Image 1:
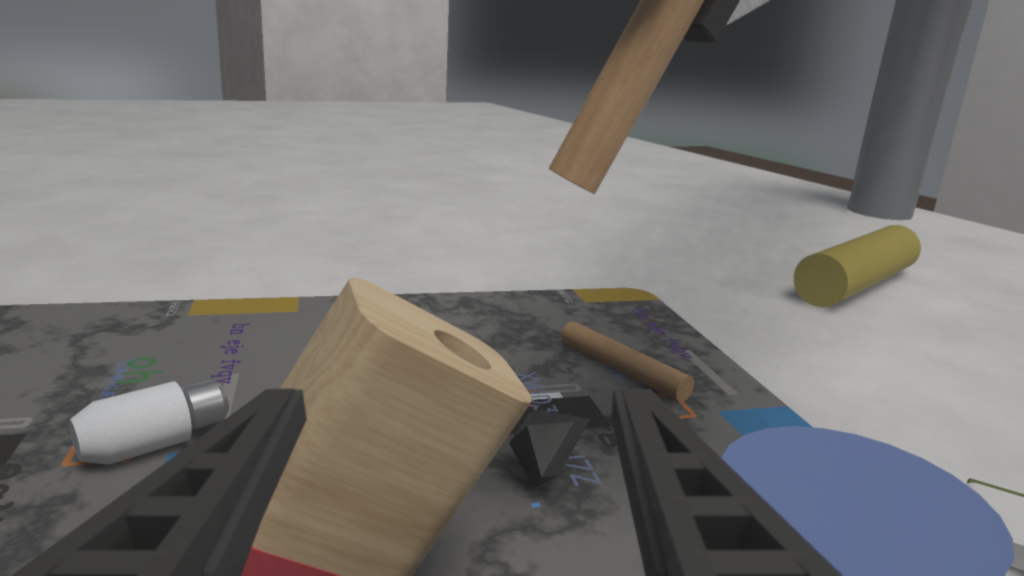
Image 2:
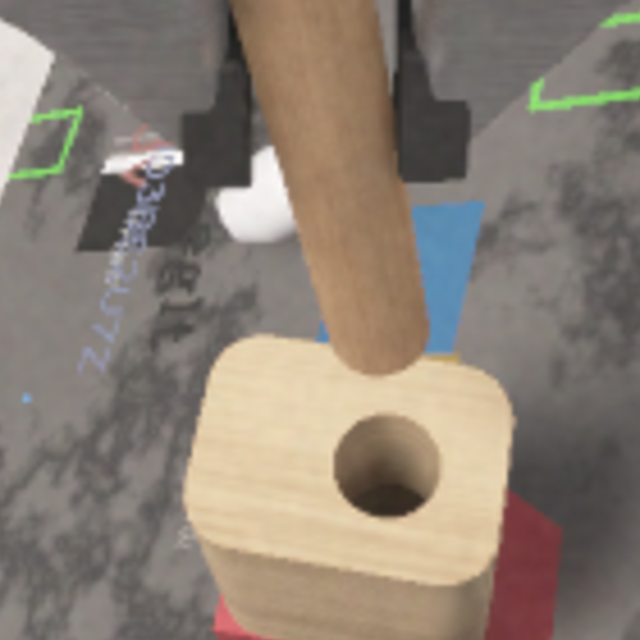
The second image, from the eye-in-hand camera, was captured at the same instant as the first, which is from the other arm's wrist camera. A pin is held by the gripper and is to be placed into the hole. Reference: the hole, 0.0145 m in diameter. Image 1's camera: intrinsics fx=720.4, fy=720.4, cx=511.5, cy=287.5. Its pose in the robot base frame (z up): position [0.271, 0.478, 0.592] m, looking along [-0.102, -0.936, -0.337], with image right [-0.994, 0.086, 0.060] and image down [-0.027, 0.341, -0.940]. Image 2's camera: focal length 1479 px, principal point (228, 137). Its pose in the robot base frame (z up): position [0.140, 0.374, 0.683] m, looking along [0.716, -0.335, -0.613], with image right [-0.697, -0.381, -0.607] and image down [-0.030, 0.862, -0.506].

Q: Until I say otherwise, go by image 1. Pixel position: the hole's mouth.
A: (462, 349)
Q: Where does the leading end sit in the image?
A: (571, 181)
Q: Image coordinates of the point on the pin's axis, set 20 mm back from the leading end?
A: (620, 94)
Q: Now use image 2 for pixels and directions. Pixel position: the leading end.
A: (379, 330)
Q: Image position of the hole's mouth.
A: (387, 465)
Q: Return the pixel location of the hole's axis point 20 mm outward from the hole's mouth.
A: (384, 410)
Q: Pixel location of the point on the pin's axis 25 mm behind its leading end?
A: (352, 215)
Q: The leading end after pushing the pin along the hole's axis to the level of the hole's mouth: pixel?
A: (386, 459)
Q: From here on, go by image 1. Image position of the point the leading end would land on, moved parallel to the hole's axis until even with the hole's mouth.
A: (461, 347)
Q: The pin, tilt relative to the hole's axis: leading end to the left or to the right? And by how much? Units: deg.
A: 5° right
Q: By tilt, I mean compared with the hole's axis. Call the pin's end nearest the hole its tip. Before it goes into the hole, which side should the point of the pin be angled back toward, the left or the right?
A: It should be angled back toward the left.
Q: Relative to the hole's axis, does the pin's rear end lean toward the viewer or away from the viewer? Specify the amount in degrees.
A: 1° toward
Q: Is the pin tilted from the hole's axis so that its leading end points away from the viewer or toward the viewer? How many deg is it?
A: 1° away
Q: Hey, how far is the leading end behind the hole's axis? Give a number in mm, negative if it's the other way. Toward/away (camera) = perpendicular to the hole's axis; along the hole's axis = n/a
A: 0.5
